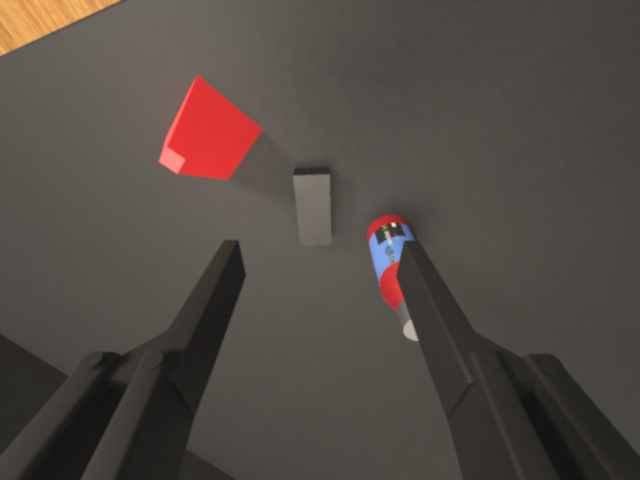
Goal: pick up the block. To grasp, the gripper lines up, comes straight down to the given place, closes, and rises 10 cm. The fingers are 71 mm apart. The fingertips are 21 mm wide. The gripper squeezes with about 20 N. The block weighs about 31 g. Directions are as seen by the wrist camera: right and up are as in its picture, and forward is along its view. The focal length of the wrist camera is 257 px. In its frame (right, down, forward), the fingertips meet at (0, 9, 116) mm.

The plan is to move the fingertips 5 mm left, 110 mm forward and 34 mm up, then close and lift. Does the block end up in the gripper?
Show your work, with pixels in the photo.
Open fingertips: (274, 211) and (354, 211)
Their height above the table: 13 mm
Way in: clear.
The fingers overlap it by 5 mm from their tips.
Width at the pads: 29 mm
Once gripped, the pads press on it head-on.
Weight: about 31 g
Center of mass: (314, 208), 1 mm horizontally from the middle of where it's gripped
The pads can hold that.
Answer: Yes

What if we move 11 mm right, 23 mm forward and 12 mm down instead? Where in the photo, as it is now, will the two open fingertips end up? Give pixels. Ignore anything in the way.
(275, 278) and (406, 279)

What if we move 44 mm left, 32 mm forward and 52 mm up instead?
(182, 164) and (305, 164)
